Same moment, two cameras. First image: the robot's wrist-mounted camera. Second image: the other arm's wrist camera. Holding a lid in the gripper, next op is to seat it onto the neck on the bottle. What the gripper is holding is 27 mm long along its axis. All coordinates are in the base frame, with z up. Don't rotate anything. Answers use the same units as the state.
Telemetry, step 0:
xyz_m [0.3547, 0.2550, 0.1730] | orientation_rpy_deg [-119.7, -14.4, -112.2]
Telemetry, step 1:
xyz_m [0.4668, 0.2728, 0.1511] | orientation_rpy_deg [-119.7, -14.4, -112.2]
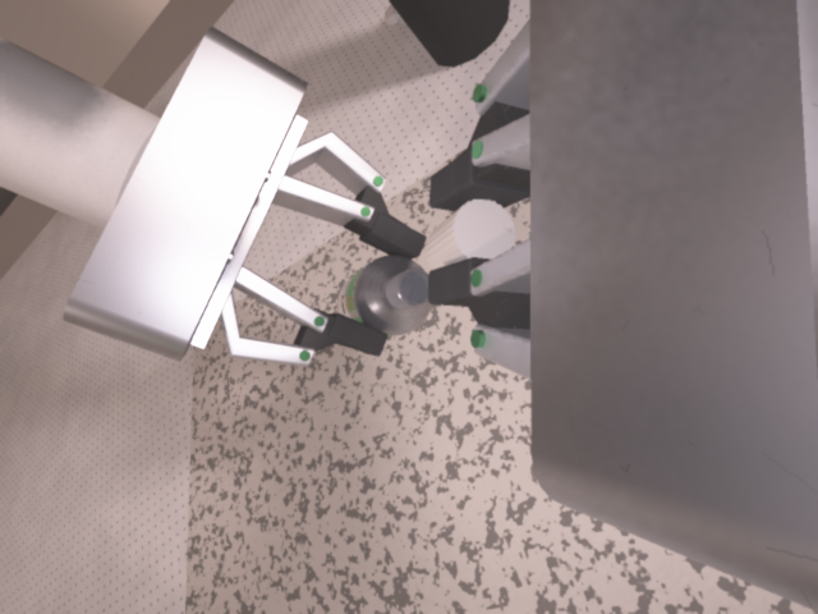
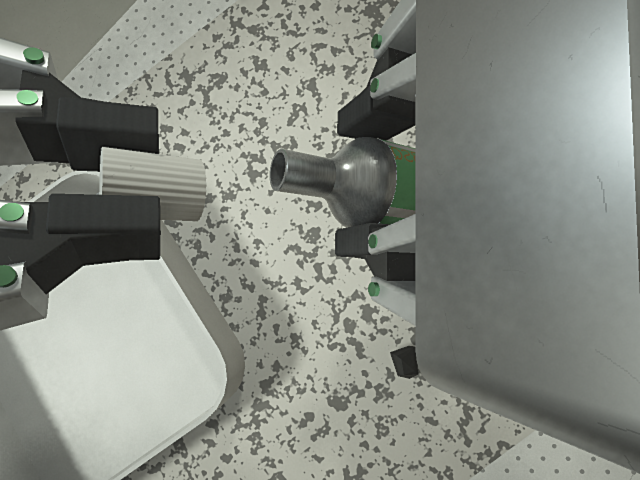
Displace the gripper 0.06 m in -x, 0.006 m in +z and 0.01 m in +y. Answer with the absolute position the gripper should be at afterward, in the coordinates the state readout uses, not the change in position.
[0.4068, 0.2828, 0.1571]

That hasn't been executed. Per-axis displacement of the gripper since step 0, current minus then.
[0.1121, 0.0178, -0.0219]
